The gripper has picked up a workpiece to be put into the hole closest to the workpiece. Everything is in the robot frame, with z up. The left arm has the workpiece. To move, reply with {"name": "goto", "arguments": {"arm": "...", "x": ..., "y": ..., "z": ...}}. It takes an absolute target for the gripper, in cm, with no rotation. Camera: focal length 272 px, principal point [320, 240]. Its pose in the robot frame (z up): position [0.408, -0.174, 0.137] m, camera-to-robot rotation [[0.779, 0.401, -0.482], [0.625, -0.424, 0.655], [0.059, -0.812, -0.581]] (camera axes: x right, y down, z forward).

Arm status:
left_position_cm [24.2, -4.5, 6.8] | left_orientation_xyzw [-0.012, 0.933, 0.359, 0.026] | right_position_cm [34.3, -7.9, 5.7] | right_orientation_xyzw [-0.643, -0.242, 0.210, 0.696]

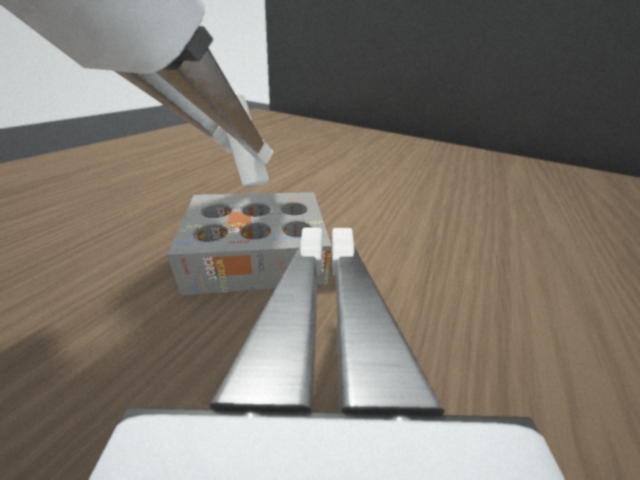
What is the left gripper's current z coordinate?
6.8 cm
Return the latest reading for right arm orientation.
[-0.643, -0.242, 0.210, 0.696]
